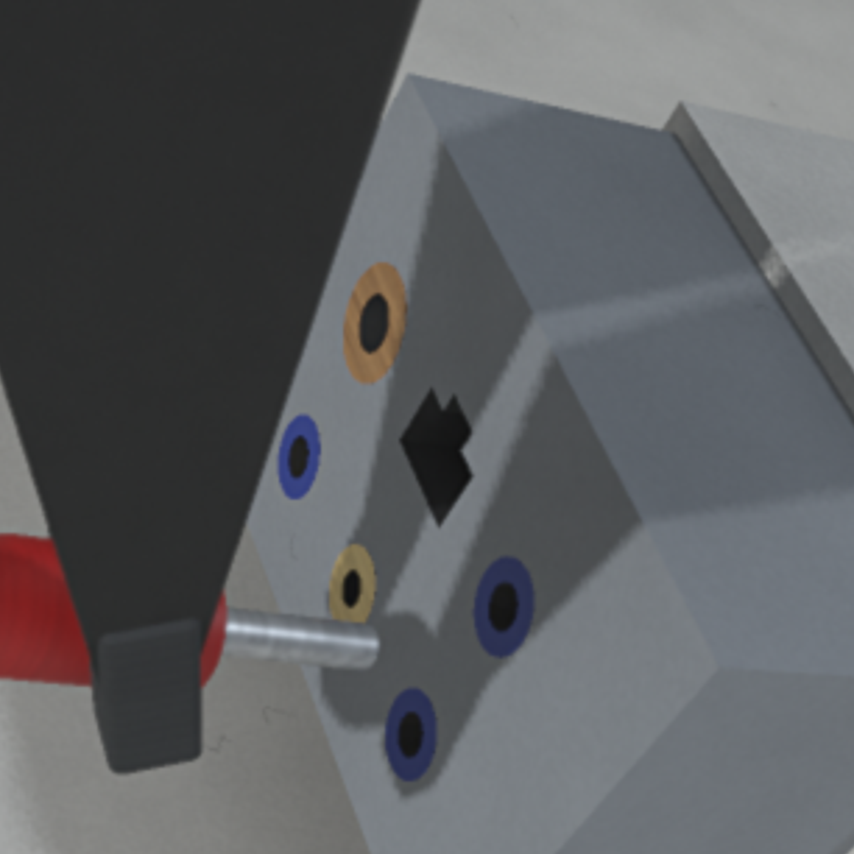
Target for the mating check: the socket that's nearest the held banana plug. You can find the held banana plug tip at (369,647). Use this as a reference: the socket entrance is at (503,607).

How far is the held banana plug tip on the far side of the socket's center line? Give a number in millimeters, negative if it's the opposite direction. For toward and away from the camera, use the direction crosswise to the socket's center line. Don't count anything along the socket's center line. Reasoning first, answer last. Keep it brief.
Tip at (369,647), socket at (503,607)
Gap along the axis ≈ 14.2 mm
Pushed straight in, it lands at (507,656)
Its miss has a component of 8.3 px nearer to the camera
Scale that way ≈ 6.71 px/mm
Offset = 8.3 / 6.71 = 1.2 mm
Final answer: -1.2

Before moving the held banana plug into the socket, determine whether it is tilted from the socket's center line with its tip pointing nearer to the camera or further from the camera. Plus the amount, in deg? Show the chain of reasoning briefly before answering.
If it were straight, the held banana plug would be seen about 58° from end-on
It's seen about 53° from end-on
Its back end leans 58 - 53 = 5° nearer to the camera, so its tip points further from the camera
Final answer: 5° further

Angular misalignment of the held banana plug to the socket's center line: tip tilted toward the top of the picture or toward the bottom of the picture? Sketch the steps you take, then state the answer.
Tip at (369,647)
30 mm back along its center line: (56,612)
If it were straight, that would be at (40,626)
The difference has a component of 16.2 px toward the top of the picture
At about 13.07 px/mm, that's 16.2 / 13.07 = 1.2 mm
Its back end leans asin(1.2 / 30) = 2° that way, so its tip points toward the bottom of the picture
Final answer: down

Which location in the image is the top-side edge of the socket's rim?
(505,581)

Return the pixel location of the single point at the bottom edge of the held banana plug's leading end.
(367,664)

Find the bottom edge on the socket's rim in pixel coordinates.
(501,632)

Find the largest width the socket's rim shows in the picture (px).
51

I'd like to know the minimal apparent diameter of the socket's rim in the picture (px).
30

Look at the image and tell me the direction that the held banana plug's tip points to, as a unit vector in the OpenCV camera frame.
[0.85, 0.04, 0.53]
